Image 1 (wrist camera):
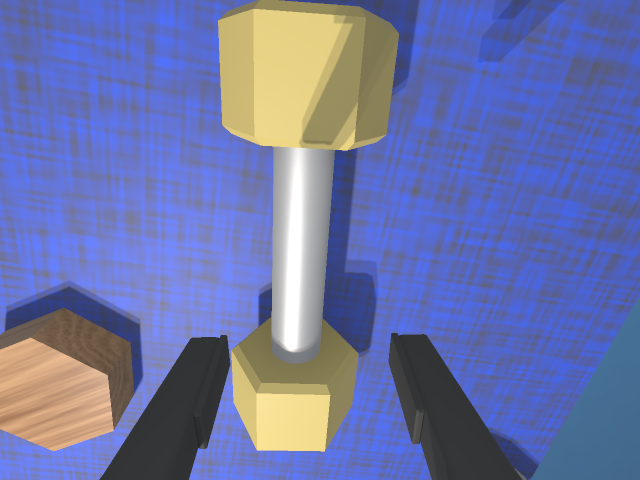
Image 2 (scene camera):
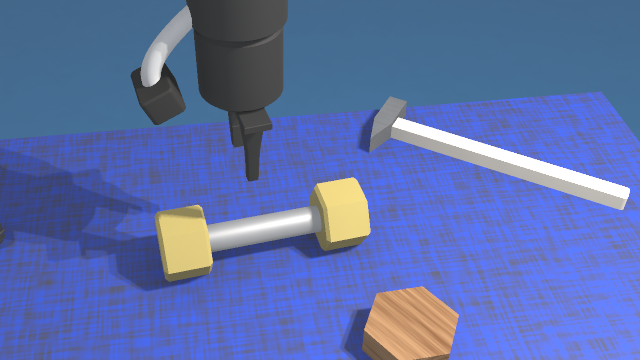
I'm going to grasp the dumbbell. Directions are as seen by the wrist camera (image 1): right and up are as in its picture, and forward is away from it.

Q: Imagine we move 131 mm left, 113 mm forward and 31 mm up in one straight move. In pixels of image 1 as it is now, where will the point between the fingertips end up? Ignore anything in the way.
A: (71, 229)

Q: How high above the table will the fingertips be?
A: -14 mm

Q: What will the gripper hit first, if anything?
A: The table

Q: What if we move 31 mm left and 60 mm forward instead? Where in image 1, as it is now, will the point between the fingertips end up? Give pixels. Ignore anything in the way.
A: (235, 303)

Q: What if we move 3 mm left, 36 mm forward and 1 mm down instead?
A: (303, 320)
